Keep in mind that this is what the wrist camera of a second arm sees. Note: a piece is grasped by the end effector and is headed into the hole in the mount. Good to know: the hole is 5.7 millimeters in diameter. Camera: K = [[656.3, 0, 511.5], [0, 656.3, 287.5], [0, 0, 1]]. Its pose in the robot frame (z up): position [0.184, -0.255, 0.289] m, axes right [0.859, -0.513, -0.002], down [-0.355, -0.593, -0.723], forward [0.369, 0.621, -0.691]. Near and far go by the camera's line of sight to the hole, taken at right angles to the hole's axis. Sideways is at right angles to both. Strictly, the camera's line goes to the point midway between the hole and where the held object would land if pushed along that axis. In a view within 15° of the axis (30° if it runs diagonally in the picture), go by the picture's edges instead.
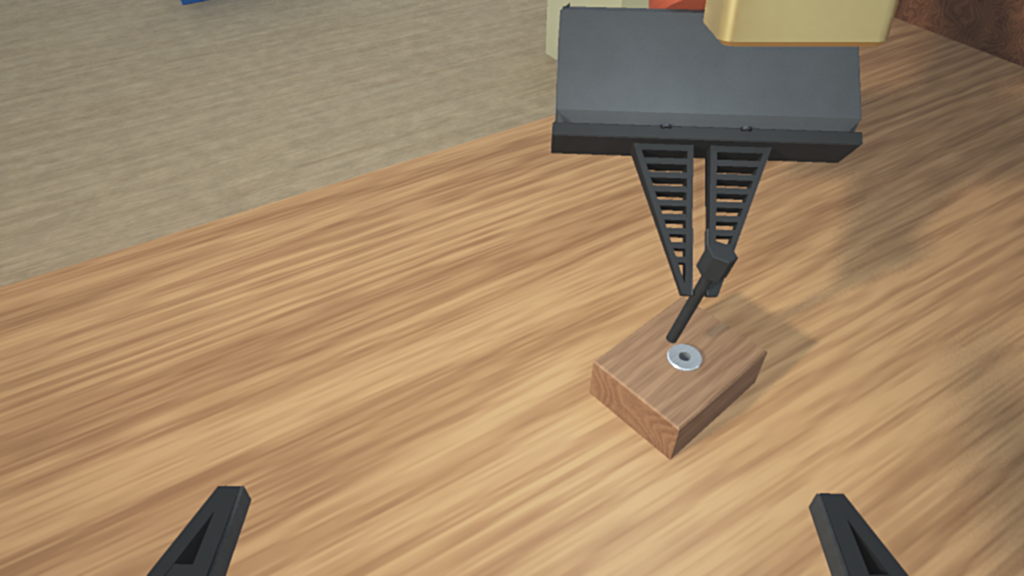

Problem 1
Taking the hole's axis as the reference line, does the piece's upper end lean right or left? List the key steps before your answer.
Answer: Tip at (671,338)
50 mm back along its center line: (717,261)
If it were straight, that would be at (691,257)
The difference has a component of 25.6 px right
At about 2.53 px/mm, that's 25.6 / 2.53 = 10.1 mm
Its upper end leans asin(10.1 / 50) = 12° that way, so its tip points left
Answer: right
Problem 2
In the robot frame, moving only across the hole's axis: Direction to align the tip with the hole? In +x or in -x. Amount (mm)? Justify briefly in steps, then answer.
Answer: Move right ≈ 7.8 mm, along [0.62, -0.78, 0.00]
Move away from the camera ≈ 2.7 mm, along [0.78, 0.62, 0.00]
x: 7.8 × 0.62 + 2.7 × 0.78 = 6.9 mm
Answer: 6.9 mm +x
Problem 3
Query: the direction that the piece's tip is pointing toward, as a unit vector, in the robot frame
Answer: [-0.16, 0.13, -0.98]
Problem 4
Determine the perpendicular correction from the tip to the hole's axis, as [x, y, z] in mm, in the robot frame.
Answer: [7.0, -4.5, 0.0]
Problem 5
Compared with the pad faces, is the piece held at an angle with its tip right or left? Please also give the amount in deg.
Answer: 12° left
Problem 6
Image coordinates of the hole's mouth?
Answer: (684,356)
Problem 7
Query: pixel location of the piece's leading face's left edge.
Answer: (666,336)
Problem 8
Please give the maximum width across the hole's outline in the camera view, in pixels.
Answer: 12
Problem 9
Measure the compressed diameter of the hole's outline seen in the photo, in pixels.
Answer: 9
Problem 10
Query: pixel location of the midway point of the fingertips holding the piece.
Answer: (698,296)
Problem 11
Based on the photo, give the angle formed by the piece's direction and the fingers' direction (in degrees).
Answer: 55
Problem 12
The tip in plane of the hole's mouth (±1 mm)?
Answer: no
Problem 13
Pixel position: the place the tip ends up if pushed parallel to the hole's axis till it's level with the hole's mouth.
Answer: (667,356)
